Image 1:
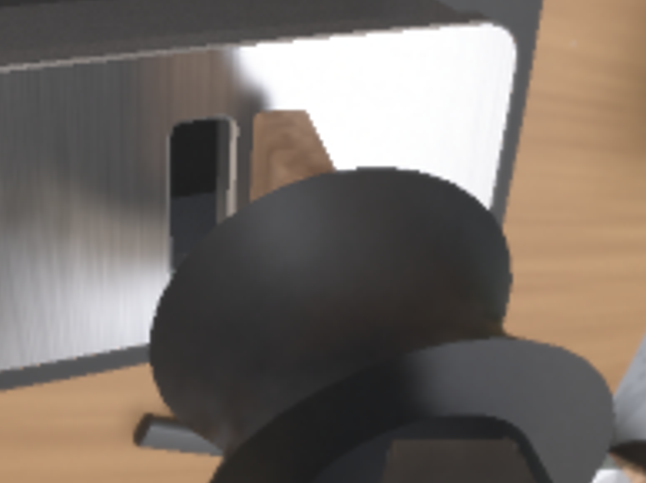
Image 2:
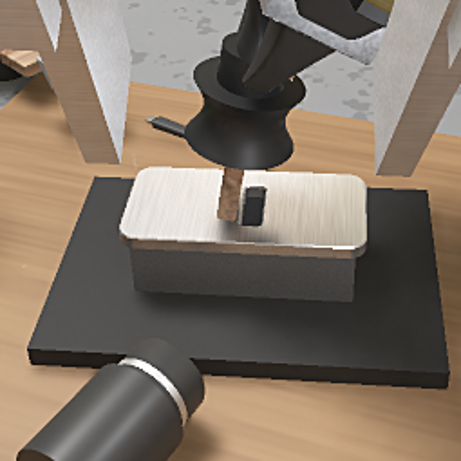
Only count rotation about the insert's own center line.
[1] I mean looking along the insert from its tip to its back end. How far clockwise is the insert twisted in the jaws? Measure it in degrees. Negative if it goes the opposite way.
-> -8
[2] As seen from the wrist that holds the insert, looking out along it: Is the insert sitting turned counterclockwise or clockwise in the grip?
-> clockwise
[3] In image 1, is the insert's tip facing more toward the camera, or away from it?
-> away
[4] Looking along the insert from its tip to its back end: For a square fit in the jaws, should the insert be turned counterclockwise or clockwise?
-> clockwise
